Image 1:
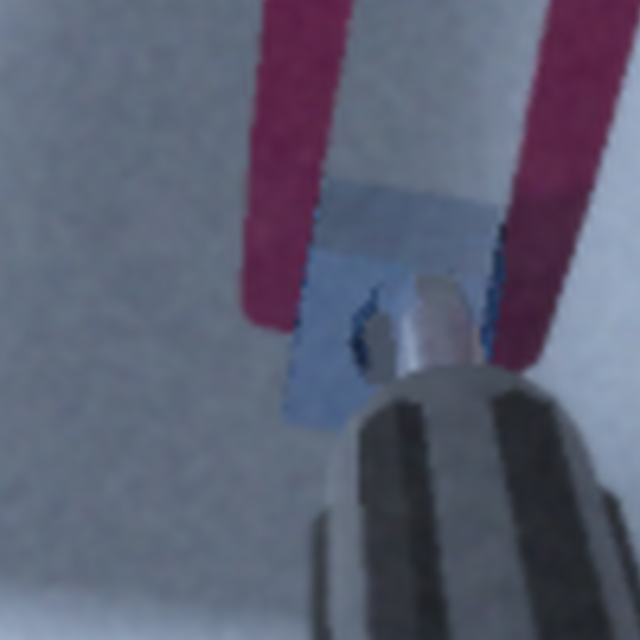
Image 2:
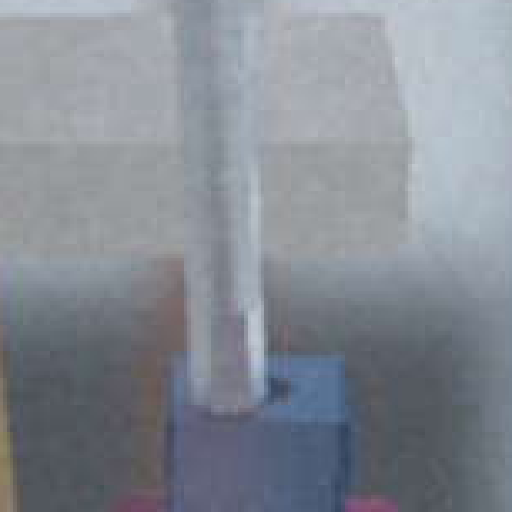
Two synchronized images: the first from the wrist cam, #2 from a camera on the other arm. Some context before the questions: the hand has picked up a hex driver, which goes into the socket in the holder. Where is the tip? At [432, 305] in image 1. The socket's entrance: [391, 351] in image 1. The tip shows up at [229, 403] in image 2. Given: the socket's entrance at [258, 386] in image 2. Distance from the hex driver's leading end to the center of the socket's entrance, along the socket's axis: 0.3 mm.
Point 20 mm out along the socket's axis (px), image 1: [383, 438]
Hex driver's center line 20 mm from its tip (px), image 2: [220, 193]

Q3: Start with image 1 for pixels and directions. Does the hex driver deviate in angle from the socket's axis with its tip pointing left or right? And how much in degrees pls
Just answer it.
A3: 3.4° left

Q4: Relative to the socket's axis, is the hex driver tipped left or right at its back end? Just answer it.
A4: Right
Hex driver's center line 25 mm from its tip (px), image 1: [447, 404]

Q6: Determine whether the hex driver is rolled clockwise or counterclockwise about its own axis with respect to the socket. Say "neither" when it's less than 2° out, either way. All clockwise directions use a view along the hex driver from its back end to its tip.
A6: Counterclockwise

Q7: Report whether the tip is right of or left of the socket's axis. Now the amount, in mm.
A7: 3.1 mm right

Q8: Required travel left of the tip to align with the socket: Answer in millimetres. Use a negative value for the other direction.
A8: +3.1
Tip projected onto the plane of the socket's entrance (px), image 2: [229, 406]
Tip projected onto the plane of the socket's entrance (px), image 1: [432, 304]
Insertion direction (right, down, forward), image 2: [-0.02, 0.98, 0.21]

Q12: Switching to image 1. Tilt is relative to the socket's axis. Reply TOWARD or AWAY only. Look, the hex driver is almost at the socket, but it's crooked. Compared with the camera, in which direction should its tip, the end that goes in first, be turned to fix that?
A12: TOWARD

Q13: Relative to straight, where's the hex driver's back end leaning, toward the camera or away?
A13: It's leaning toward the camera.

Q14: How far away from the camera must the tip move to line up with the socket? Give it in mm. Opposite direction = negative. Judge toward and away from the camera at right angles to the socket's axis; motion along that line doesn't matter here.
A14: +4.4

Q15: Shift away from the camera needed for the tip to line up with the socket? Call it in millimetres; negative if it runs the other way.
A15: +4.4
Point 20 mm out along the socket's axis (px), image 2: [262, 181]

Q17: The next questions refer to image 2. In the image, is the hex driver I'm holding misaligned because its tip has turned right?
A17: Yes

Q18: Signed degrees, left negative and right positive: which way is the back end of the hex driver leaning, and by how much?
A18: -3.3°

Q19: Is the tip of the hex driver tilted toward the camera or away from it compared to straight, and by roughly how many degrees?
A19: Away from the camera, 1.9°
